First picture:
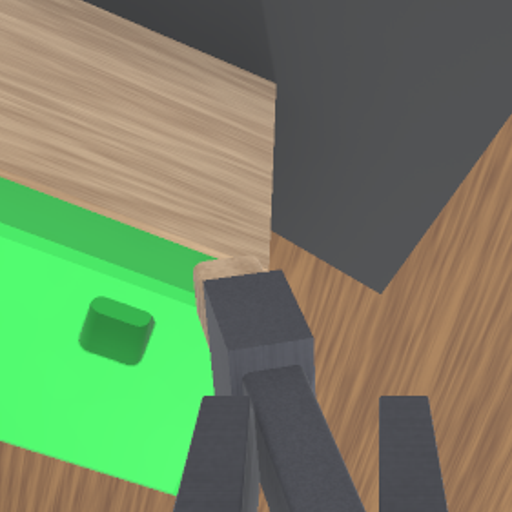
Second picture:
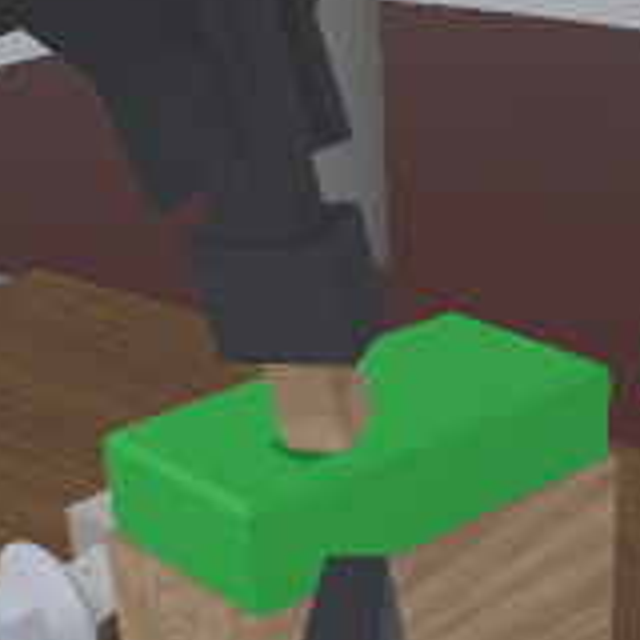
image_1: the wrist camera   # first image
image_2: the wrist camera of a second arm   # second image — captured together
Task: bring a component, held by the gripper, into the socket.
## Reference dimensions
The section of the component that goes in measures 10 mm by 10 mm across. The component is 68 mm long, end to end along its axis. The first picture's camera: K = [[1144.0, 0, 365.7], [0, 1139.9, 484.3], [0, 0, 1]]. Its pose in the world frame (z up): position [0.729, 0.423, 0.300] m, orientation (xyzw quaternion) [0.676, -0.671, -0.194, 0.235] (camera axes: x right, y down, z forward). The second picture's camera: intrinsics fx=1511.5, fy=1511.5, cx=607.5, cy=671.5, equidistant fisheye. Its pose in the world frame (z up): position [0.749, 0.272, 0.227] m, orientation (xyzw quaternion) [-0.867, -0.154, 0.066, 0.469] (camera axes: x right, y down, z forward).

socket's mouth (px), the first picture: (116, 332)
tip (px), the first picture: (227, 286)
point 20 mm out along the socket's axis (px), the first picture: (99, 394)
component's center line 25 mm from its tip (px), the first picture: (264, 380)
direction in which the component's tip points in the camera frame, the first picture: [-0.28, -0.62, 0.73]
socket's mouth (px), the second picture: (312, 443)
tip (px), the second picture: (329, 429)
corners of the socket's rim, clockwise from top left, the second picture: (263, 444), (318, 423), (361, 442), (306, 464)
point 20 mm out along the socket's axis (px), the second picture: (304, 320)
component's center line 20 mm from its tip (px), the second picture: (293, 303)
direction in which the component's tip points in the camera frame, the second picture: [0.12, 0.71, 0.70]
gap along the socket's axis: 12.8 mm
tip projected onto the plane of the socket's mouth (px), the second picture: (334, 513)
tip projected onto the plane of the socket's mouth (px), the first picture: (231, 251)
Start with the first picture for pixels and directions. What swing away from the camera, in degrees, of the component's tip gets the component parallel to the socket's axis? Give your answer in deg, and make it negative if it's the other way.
1
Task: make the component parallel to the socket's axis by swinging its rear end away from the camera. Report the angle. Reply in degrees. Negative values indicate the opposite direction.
-1
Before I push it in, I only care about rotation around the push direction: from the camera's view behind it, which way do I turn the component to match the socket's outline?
Clockwise
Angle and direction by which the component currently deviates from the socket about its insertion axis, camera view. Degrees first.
25° counterclockwise
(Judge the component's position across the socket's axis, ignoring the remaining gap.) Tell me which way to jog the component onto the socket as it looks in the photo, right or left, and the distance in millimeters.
Left, 15.3 millimeters
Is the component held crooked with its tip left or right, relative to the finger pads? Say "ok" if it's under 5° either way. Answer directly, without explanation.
left
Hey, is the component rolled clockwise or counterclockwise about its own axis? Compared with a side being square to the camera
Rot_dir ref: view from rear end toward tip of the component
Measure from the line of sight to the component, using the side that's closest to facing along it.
clockwise
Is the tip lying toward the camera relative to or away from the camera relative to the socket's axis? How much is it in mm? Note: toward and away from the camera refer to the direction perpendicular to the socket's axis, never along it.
18.4 mm toward
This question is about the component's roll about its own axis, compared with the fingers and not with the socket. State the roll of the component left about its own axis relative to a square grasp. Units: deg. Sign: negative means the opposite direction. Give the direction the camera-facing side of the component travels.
-1
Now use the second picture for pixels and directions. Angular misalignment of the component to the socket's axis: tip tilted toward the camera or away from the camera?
away
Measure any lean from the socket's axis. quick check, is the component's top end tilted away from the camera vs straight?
no
